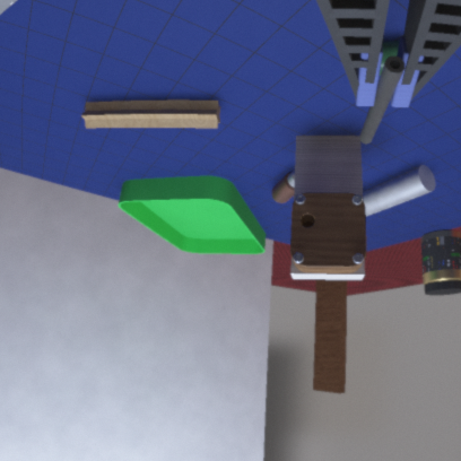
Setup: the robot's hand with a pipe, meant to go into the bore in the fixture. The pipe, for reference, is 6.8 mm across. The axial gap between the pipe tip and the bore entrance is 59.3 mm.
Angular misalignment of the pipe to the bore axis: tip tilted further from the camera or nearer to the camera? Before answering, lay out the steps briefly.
Tip at (365, 137)
50 mm back along its center line: (379, 103)
If it were straight, that would be at (376, 76)
The difference has a component of 24.2 px nearer to the camera
At about 1.84 px/mm, that's 24.2 / 1.84 = 13.2 mm
Its back end leans asin(13.2 / 50) = 15° that way, so its tip points further from the camera
So: further

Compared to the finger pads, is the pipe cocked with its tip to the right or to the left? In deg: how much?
left, 1°

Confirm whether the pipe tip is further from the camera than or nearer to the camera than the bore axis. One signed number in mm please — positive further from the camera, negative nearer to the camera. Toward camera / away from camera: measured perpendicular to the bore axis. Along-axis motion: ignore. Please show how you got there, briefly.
Tip at (365, 137), bore at (307, 220)
Gap along the axis ≈ 59.3 mm
Pushed straight in, it lands at (357, 184)
Its miss has a component of 39.1 px further from the camera
Scale that way ≈ 1.41 px/mm
Offset = 39.1 / 1.41 = 27.7 mm
So: +27.7

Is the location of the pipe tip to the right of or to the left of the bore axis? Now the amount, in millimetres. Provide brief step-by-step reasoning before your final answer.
Tip at (365, 137), bore at (307, 220)
Gap along the axis ≈ 59.3 mm
Pushed straight in, it lands at (357, 184)
Its miss has a component of 47.4 px to the right
Scale that way ≈ 1.52 px/mm
Offset = 47.4 / 1.52 = 31.2 mm
So: right, 31.2 mm

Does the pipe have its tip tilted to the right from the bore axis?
no

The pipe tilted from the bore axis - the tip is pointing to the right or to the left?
left
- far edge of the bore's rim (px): (308, 213)
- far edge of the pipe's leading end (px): (366, 131)
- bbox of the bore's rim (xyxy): [300, 213, 314, 227]
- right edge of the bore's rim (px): (314, 220)
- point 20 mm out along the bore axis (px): (306, 209)
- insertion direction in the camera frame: [0.07, 0.34, 0.94]
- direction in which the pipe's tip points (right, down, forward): [0.07, 0.08, 0.99]
